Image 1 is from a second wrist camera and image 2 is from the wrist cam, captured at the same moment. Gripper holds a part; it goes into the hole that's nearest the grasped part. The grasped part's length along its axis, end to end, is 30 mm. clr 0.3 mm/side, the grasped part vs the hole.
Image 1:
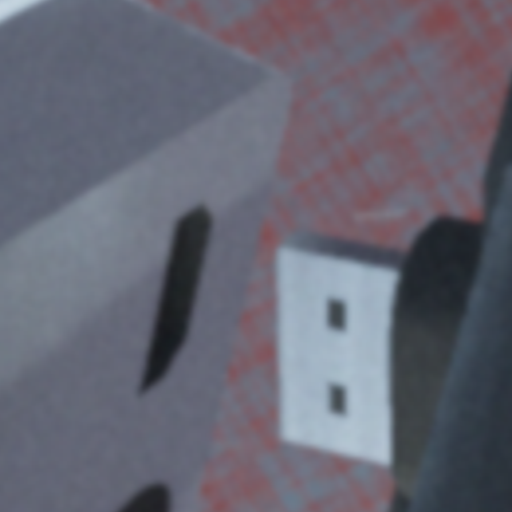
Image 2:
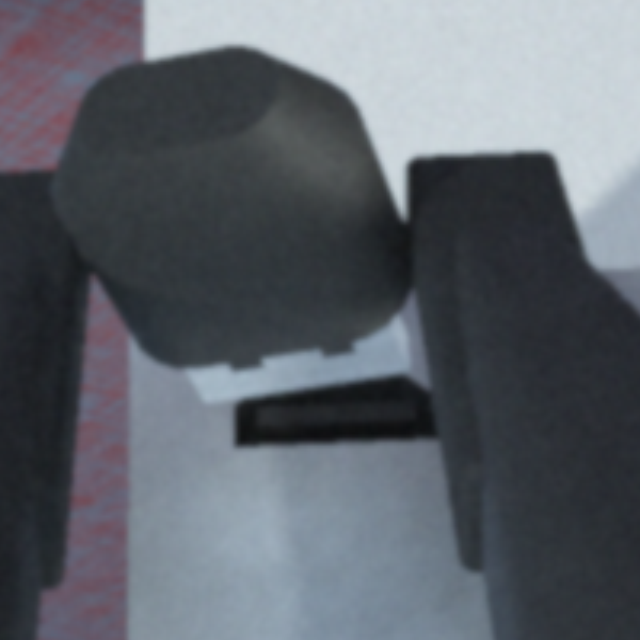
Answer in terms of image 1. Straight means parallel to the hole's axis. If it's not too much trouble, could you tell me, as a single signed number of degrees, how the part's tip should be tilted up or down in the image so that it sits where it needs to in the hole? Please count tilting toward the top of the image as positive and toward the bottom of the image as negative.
+15°

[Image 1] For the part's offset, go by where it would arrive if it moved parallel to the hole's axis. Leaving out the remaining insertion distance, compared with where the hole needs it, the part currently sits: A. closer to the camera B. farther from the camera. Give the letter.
A

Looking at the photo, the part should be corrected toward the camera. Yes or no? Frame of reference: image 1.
No

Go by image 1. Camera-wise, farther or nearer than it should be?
Nearer

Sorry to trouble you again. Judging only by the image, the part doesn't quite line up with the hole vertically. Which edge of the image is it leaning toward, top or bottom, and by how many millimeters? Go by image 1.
Top, 1.7 mm

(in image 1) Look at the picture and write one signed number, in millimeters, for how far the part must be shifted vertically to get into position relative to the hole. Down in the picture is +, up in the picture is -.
+1.7 mm
